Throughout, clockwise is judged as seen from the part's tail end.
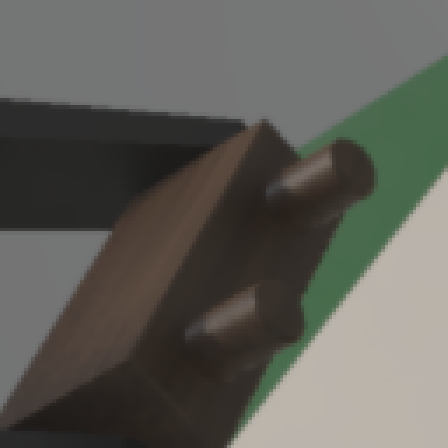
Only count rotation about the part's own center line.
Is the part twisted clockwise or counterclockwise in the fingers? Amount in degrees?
Counterclockwise, 8 degrees
